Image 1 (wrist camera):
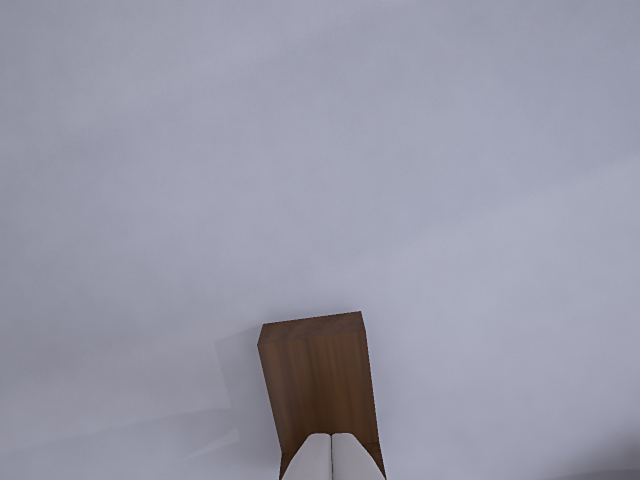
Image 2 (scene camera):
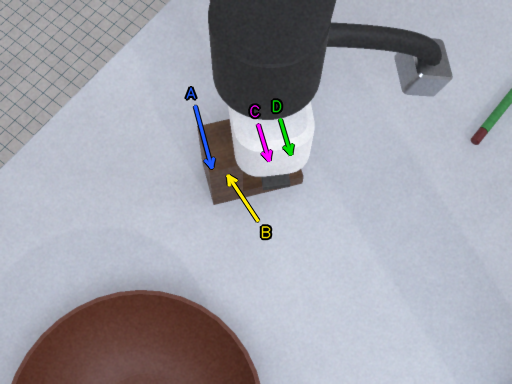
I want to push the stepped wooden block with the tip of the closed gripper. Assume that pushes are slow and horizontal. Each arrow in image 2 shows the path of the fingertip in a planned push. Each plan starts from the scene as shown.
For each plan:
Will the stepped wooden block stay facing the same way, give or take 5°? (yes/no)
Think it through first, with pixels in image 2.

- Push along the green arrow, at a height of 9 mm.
Center of mass: [235, 164]
Path: [280, 119] to [290, 153]
Looking along the push, its line passes 47 mm left of the center of mass.
Pushing on the left turns it clockwise.
Answer: no

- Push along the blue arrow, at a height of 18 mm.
Center of mass: [235, 164]
Path: [195, 106] to [211, 167]
Looking along the push, its line passes 18 mm right of the center of mass.
Pushing on the right turns it counterclockwise.
Answer: no
